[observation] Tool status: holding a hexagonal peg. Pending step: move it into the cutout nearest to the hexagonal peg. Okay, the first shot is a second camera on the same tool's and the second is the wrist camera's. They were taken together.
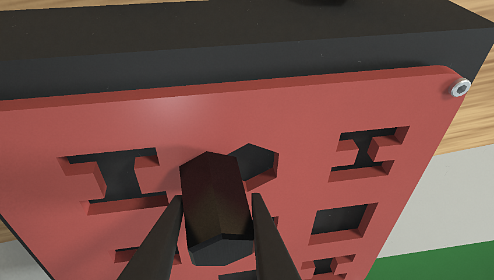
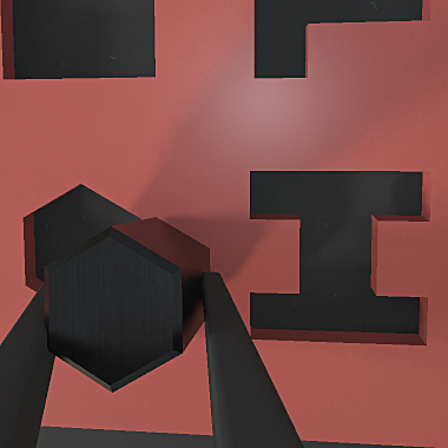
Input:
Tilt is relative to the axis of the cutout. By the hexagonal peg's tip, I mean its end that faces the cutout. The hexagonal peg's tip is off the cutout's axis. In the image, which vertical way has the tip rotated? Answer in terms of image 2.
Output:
Down

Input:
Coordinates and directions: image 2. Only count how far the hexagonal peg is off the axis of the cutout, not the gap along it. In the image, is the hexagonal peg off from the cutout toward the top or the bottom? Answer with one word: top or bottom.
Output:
bottom

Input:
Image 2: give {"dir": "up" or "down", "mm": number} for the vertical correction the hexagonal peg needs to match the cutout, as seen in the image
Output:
{"dir": "up", "mm": 4}

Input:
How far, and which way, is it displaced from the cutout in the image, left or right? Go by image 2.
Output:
15 mm right

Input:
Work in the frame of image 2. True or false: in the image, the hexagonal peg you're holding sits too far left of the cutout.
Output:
False

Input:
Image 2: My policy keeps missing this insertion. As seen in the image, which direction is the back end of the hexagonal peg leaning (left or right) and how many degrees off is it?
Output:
Left, 3 degrees
